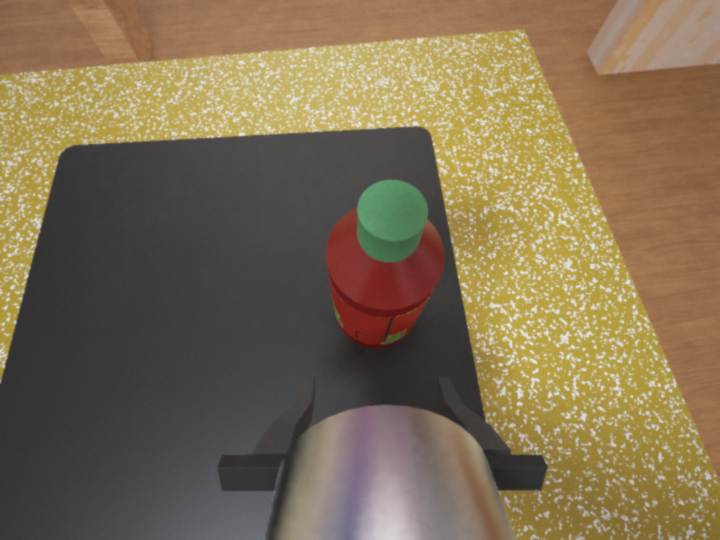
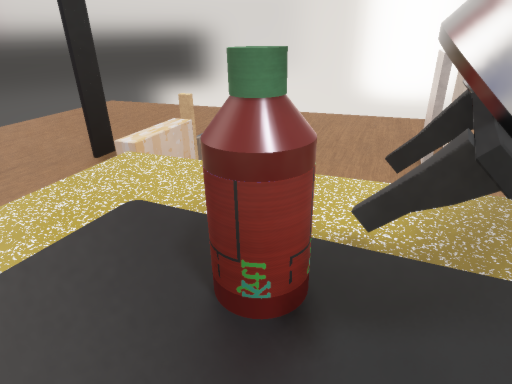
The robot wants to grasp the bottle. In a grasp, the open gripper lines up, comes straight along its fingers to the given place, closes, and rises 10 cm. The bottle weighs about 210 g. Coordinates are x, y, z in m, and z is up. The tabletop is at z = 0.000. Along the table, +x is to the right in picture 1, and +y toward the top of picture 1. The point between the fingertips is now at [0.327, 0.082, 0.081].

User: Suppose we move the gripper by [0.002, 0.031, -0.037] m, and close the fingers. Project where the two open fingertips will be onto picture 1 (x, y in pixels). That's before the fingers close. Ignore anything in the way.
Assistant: [327, 337] and [424, 337]

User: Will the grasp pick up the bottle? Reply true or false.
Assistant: false
